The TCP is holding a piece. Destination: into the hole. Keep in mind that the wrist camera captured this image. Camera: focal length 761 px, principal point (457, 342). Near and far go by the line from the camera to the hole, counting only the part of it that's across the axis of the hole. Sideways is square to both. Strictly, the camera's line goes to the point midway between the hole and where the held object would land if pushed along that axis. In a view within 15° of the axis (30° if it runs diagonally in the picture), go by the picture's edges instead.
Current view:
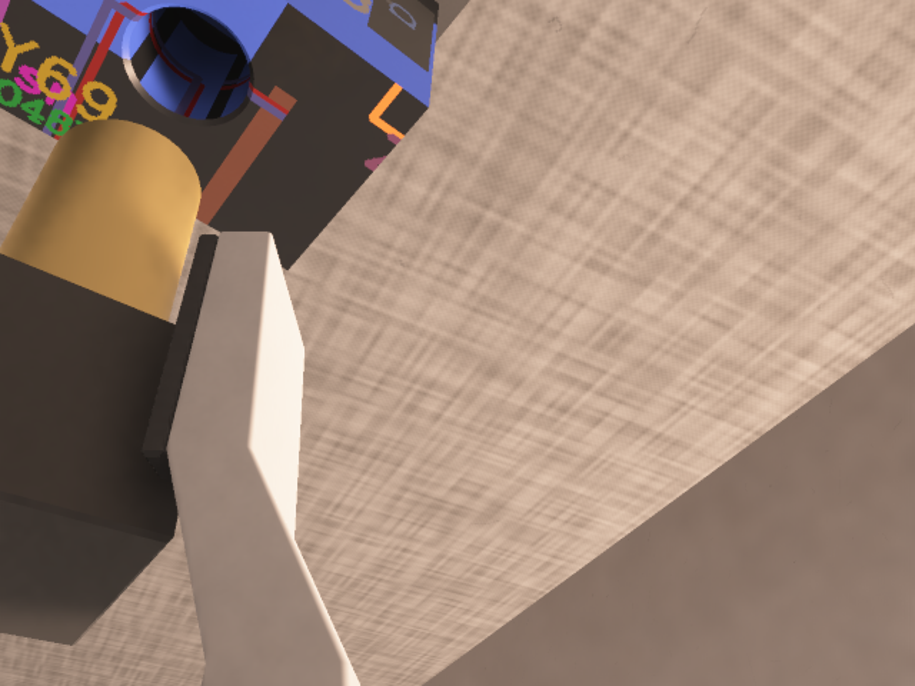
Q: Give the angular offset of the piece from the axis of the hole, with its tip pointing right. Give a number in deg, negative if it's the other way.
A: -5

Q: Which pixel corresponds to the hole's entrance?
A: (188, 68)

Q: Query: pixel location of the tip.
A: (127, 182)

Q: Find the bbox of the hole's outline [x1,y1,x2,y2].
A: [127, 8, 248, 121]

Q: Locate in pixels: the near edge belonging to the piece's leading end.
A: (156, 131)

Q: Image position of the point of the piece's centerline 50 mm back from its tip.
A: (21, 456)

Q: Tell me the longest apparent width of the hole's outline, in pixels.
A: 132 px

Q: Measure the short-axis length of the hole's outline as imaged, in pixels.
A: 100 px

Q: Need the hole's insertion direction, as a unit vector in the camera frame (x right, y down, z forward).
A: [0.02, -0.72, 0.70]

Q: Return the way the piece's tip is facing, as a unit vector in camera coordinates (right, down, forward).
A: [-0.08, -0.71, 0.69]

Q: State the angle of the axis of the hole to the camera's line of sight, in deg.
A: 32°

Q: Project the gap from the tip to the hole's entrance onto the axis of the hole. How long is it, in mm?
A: 35.7 mm

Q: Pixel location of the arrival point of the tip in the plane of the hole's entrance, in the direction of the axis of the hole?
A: (191, 71)

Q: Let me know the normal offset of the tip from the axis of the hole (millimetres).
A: 0.6 mm
